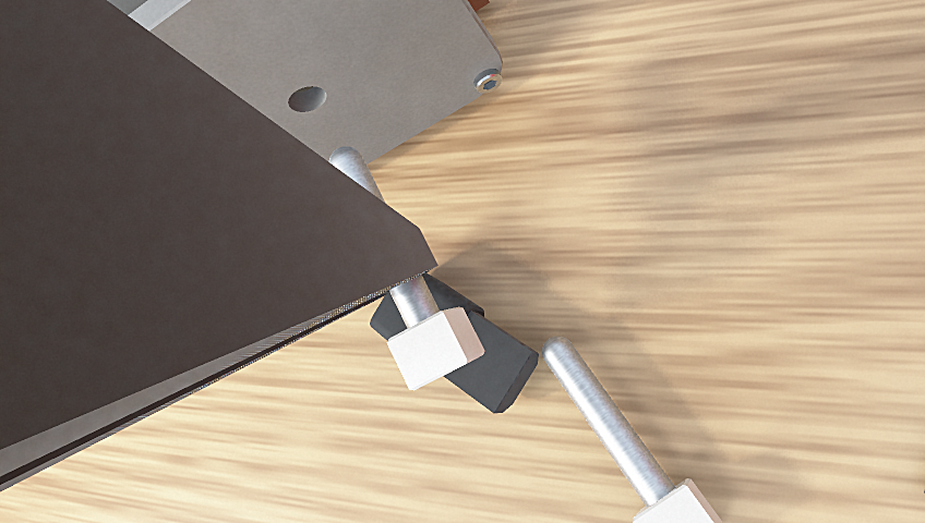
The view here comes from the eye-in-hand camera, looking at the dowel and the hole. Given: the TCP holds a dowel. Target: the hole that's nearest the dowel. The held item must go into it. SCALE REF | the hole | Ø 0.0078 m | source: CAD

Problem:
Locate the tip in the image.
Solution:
(339, 149)
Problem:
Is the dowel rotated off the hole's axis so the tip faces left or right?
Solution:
Left
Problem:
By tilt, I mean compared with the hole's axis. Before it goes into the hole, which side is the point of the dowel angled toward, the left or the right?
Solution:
It's angled toward the left.
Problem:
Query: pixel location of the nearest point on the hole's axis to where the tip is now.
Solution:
(329, 159)
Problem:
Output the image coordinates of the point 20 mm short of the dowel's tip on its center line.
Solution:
(384, 241)
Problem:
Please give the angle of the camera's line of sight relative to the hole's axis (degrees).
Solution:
53
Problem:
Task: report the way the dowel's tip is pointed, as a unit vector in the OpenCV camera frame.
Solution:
[-0.45, -0.88, 0.13]
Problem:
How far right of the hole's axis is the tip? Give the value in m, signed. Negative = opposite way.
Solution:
0.0025
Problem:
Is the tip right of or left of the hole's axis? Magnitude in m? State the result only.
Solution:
0.0025 m right
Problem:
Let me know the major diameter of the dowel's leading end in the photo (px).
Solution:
16
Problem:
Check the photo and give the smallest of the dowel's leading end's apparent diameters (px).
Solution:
6
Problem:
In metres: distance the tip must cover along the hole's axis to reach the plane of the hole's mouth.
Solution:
0.0148 m
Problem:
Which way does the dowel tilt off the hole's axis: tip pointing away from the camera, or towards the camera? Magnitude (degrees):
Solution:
11° towards
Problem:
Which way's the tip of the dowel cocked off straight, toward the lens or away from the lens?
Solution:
Toward
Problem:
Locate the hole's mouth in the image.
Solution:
(307, 99)
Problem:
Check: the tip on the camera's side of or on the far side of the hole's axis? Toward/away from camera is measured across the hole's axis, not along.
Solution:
Camera's side
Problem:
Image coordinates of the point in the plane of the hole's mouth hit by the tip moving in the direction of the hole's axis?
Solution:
(317, 88)
